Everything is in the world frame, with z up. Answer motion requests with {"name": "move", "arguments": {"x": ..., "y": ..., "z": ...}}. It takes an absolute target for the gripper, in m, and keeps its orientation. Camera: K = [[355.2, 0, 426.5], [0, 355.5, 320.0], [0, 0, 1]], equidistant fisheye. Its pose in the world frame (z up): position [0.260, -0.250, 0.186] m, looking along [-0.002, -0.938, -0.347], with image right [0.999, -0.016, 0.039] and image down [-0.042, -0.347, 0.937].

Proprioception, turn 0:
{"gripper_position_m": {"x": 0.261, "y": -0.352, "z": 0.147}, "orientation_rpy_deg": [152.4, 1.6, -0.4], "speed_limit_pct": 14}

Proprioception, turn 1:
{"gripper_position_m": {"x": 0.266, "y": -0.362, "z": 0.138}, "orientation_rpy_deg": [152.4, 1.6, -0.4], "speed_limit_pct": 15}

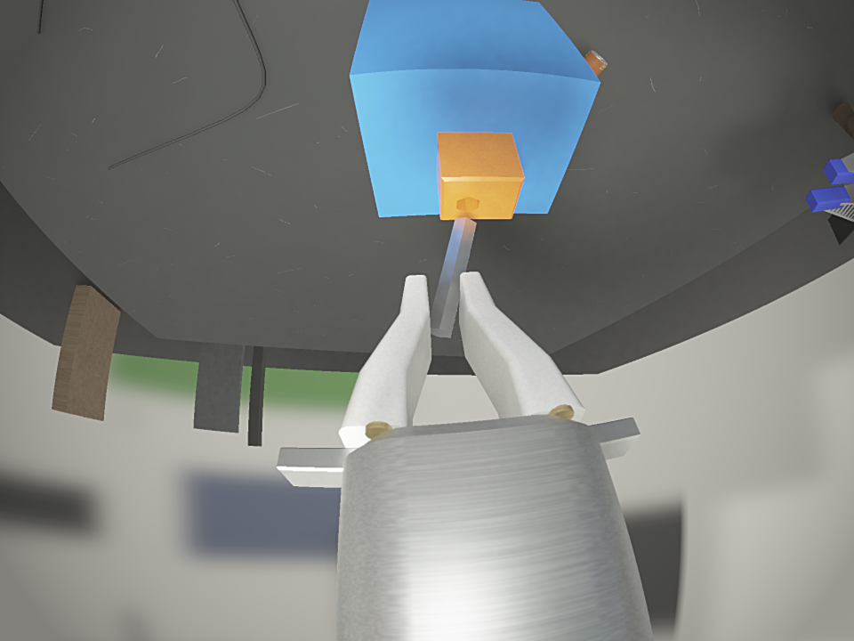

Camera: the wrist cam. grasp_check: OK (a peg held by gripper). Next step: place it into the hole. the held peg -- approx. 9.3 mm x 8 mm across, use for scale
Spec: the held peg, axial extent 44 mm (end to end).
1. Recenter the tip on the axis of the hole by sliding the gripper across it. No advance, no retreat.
{"name": "move", "arguments": {"x": 0.267, "y": -0.358, "z": 0.138}}
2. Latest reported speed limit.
15%
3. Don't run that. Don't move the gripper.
{"name": "move", "arguments": {"x": 0.266, "y": -0.362, "z": 0.138}}
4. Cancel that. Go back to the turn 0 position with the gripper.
{"name": "move", "arguments": {"x": 0.261, "y": -0.352, "z": 0.147}}
